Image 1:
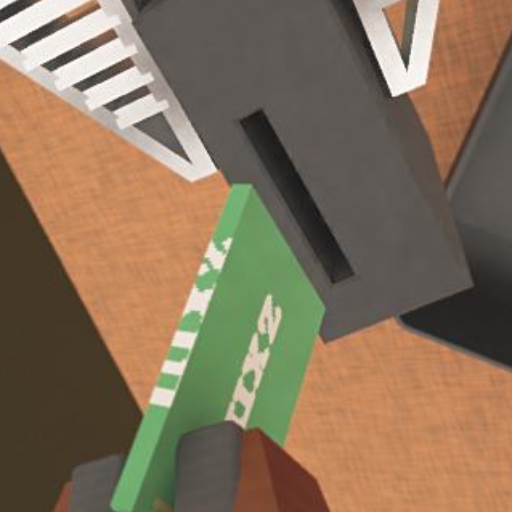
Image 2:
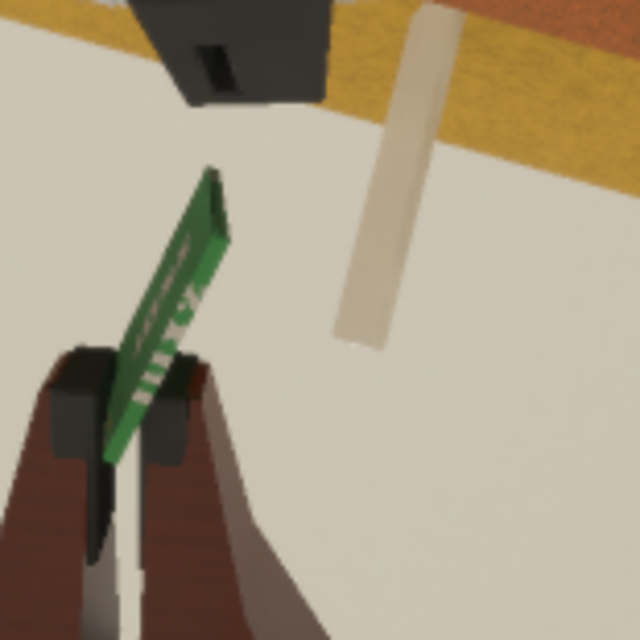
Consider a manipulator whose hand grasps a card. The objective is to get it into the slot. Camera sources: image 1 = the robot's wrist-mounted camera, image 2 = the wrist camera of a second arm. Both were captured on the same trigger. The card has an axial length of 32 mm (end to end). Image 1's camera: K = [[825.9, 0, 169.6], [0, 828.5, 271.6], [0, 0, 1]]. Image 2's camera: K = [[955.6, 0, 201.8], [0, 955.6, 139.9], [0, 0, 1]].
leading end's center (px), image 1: (284, 250)
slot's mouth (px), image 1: (298, 202)
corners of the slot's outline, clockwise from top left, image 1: (237, 122), (261, 109), (355, 276), (332, 286)
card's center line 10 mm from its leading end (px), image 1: (255, 334)
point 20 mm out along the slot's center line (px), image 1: (292, 283)
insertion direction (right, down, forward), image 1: [0.16, -0.49, 0.86]
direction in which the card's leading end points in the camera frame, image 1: [0.34, -0.85, 0.39]
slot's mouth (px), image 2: (218, 72)
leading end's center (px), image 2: (218, 199)
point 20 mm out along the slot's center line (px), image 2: (220, 228)
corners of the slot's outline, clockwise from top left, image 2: (194, 46), (222, 45), (238, 94), (215, 94)
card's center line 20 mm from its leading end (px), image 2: (152, 332)
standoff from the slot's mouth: 16.6 mm
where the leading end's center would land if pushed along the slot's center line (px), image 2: (216, 68)
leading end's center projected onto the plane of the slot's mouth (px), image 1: (290, 187)
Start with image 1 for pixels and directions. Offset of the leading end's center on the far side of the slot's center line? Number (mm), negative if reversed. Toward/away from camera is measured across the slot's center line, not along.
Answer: -1.9
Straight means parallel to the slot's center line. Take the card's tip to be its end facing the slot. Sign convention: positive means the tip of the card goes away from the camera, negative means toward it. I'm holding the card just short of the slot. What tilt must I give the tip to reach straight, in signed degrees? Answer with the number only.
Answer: 34
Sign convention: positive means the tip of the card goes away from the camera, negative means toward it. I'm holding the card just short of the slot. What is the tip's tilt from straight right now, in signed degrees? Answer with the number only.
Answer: -34
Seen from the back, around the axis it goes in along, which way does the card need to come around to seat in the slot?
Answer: Counterclockwise
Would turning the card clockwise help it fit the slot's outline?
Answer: No.
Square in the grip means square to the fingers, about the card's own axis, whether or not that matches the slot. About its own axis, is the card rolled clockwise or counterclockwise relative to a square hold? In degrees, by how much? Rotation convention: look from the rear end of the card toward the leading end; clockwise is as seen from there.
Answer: 9 deg clockwise
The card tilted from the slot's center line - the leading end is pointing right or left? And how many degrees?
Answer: 12 deg right
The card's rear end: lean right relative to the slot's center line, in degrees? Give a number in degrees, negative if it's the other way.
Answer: -12
